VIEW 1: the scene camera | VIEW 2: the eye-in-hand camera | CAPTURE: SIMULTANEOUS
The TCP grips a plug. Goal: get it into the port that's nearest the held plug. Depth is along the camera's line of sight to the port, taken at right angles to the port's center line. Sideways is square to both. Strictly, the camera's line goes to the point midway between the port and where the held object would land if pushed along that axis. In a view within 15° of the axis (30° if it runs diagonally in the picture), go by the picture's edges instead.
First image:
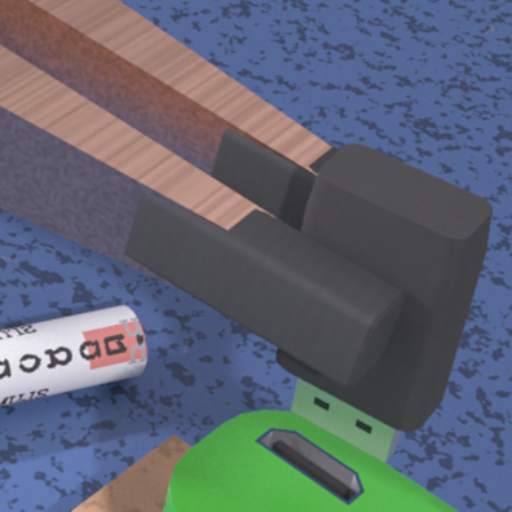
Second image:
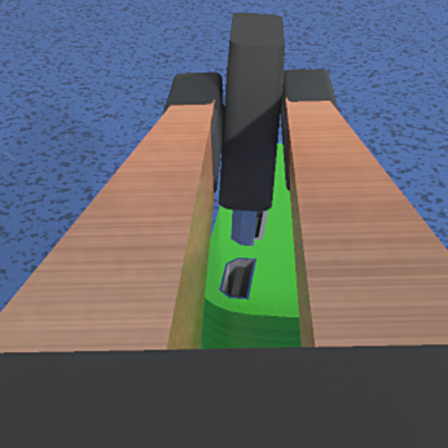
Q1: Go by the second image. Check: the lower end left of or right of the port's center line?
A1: Right
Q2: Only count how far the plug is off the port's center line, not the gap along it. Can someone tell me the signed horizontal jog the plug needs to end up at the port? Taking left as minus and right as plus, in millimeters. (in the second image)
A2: -1 mm
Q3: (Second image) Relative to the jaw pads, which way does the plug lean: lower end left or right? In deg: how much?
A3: Left, 6 degrees
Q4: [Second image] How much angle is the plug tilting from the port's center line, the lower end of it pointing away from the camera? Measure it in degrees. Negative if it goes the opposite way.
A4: 2
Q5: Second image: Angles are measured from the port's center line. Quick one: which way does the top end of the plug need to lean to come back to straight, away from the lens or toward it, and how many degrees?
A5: Away from the lens, 2°
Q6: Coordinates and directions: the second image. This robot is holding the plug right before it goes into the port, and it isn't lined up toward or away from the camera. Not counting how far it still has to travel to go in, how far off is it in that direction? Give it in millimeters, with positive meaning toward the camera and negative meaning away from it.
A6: -3 mm
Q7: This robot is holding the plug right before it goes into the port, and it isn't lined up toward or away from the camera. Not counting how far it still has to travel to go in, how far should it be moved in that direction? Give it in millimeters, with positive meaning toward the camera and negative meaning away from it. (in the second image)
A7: +3 mm
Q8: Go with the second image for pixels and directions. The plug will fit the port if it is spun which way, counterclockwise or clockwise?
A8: clockwise
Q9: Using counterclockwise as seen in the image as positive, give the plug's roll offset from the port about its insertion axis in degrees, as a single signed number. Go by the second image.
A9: 6
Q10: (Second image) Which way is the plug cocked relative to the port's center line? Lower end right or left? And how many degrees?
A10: Left, 3 degrees
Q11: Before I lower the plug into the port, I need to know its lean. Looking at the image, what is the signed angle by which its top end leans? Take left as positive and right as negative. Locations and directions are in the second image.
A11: -3°
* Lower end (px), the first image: [345, 428]
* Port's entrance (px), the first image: [313, 462]
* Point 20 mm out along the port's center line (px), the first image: [345, 355]
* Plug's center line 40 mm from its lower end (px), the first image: [403, 195]
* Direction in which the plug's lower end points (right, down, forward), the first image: [-0.01, 0.79, 0.62]
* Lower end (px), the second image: [242, 228]
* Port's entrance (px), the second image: [237, 277]
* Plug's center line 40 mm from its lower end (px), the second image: [257, 32]
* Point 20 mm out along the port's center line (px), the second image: [238, 185]
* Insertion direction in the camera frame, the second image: [-0.01, 0.92, 0.39]
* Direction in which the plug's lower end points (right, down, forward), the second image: [-0.06, 0.91, 0.42]
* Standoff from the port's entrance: 9 mm
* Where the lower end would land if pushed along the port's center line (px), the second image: [242, 269]
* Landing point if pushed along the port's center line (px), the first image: [329, 476]
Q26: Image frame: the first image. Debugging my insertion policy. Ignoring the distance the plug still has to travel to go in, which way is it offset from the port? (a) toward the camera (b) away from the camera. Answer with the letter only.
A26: a
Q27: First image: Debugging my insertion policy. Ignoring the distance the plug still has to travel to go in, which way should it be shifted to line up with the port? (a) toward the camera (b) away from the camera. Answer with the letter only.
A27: b
